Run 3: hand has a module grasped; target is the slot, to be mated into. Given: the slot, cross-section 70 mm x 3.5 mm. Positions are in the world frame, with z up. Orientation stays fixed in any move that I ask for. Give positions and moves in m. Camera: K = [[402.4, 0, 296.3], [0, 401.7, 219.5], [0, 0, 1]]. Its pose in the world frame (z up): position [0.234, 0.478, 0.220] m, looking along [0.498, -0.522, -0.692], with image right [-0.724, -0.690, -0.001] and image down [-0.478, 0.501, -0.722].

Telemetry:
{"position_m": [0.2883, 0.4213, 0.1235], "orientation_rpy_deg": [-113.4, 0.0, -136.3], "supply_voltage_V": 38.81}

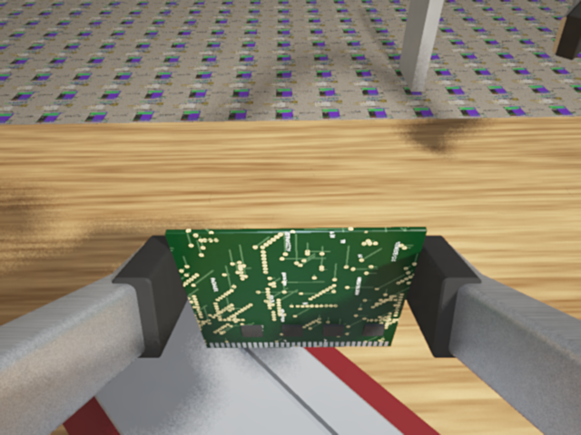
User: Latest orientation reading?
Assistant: [-113.4, 0.0, -136.3]

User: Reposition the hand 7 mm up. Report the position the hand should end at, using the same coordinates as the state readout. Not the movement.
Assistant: [0.2883, 0.4213, 0.1305]

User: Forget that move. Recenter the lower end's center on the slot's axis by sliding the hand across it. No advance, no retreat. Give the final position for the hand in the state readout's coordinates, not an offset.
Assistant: [0.2825, 0.4293, 0.1235]
